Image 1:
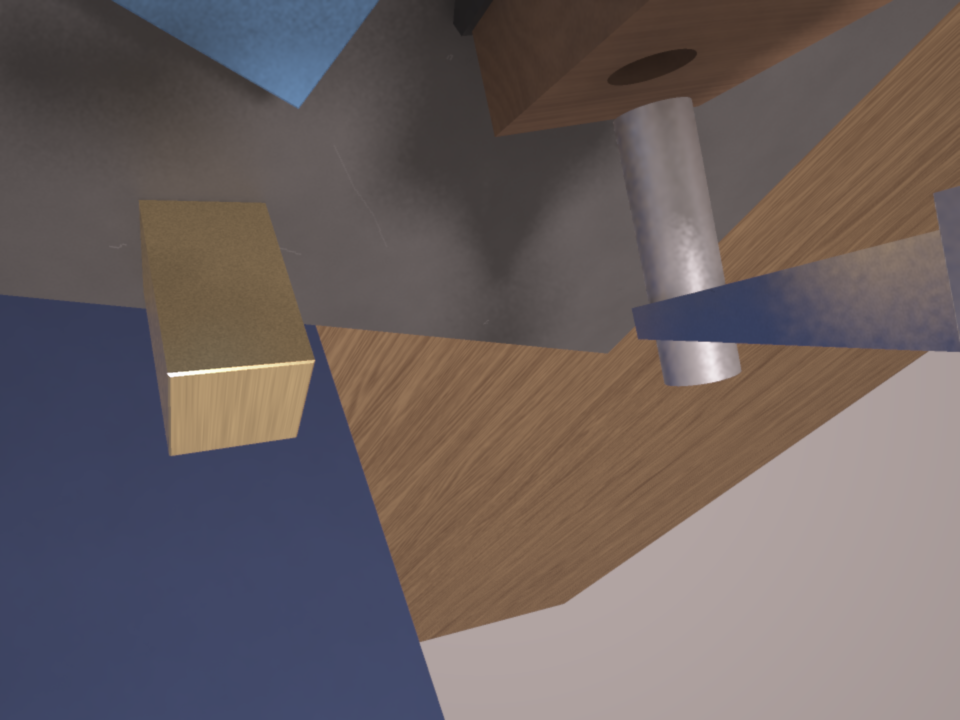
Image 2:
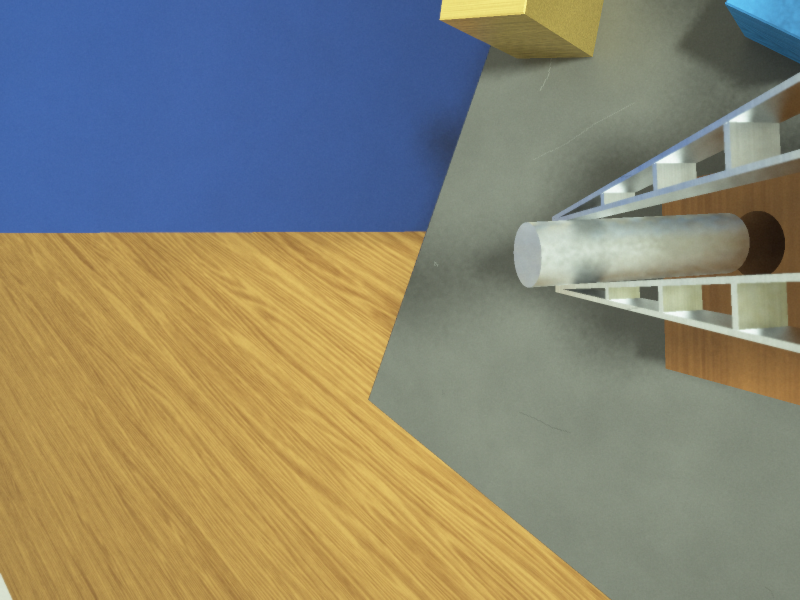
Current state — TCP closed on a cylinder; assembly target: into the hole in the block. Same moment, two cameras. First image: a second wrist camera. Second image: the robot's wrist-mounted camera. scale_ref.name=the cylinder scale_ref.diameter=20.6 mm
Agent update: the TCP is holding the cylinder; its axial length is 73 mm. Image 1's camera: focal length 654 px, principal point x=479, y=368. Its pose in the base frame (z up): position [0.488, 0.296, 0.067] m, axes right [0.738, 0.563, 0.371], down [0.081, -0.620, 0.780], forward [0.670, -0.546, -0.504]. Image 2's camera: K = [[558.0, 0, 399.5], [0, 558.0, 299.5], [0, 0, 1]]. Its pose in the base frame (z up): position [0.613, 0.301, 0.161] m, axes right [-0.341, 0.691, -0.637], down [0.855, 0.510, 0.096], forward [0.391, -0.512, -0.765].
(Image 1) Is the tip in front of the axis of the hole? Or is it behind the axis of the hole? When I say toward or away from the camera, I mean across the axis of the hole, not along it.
Behind
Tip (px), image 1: x=651, y=111
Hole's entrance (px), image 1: x=651, y=68
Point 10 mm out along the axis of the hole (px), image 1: x=658, y=106
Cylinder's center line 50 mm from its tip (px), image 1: x=686, y=296
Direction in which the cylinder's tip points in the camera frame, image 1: [-0.22, -0.97, -0.11]
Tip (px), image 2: x=725, y=243
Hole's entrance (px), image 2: x=755, y=244
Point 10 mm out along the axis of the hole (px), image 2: x=730, y=246
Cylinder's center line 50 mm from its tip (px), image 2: x=592, y=251
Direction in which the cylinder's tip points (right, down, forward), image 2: [0.98, -0.07, 0.20]
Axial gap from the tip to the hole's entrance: 11 mm
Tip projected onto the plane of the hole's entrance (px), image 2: x=751, y=241
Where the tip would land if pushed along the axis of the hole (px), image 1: x=644, y=71
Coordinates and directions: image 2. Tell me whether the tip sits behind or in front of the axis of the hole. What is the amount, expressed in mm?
Behind, 2 mm
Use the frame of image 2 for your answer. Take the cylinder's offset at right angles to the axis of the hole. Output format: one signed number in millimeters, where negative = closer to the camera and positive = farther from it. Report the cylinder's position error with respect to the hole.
2
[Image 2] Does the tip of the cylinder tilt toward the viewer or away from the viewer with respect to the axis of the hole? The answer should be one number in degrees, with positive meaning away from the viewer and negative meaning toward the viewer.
0
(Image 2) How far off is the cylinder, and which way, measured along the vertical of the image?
1 mm toward the top
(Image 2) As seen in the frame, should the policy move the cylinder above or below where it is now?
Below
